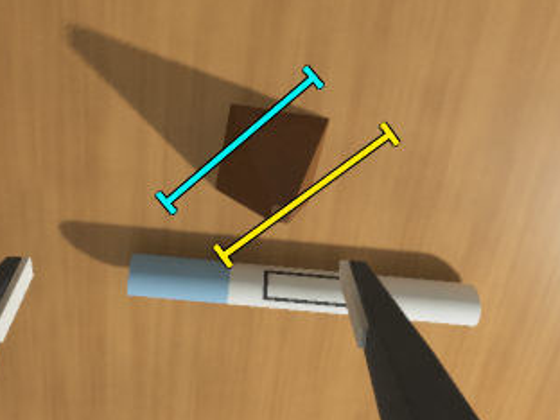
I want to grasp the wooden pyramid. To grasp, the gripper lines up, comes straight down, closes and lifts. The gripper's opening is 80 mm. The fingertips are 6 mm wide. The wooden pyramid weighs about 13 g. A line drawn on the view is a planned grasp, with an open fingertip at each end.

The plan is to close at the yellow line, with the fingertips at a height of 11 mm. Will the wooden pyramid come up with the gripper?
No
